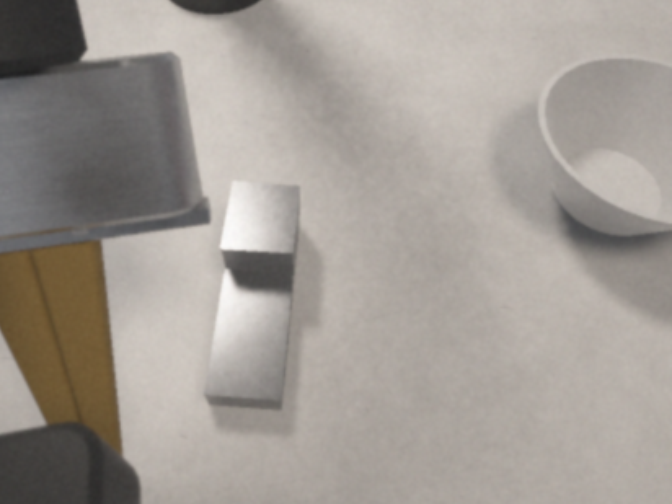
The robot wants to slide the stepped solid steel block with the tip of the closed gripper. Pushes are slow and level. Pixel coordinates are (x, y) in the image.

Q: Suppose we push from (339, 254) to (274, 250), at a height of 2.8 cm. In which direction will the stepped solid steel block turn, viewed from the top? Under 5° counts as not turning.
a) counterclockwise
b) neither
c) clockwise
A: a
